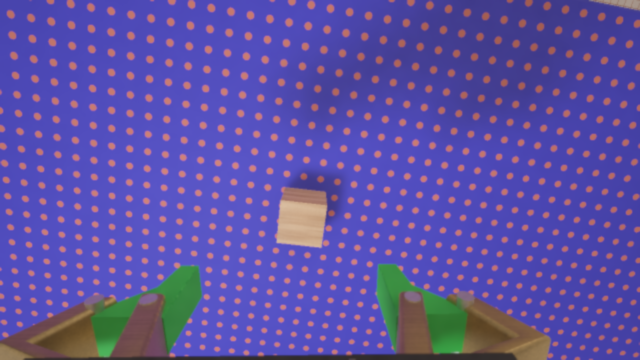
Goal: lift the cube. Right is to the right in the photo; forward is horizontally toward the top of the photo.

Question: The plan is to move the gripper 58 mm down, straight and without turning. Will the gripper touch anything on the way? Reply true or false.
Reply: false

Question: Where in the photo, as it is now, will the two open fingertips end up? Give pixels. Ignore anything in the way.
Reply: (239, 220) and (356, 219)
